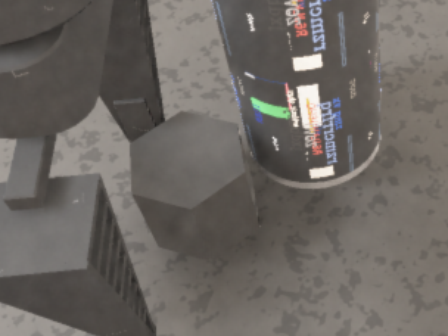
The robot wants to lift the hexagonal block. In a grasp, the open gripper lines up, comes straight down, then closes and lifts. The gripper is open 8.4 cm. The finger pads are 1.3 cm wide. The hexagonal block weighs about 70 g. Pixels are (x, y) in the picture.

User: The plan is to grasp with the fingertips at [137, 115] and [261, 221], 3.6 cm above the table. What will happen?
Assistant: It's held firmly, and lifts cleanly.
